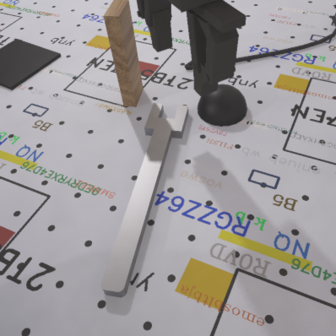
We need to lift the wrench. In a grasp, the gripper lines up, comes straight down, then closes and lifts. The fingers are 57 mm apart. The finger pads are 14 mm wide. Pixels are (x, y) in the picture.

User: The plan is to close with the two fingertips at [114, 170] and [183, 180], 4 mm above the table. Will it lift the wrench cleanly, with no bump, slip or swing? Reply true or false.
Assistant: true
